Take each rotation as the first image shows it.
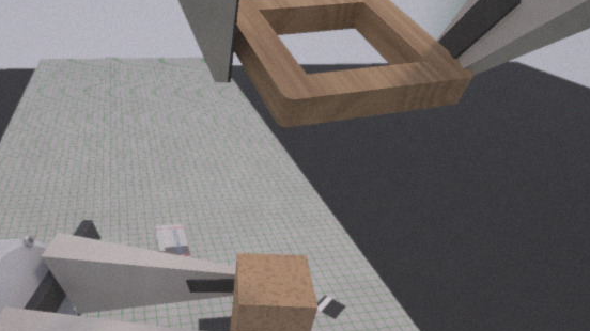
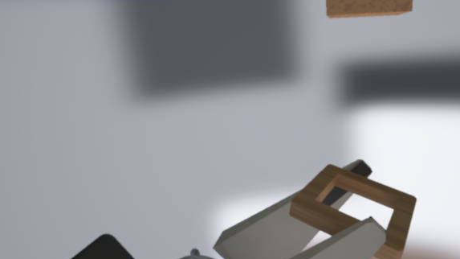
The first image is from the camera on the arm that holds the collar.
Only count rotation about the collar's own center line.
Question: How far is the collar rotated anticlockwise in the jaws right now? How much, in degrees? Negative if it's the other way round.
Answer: 18.1
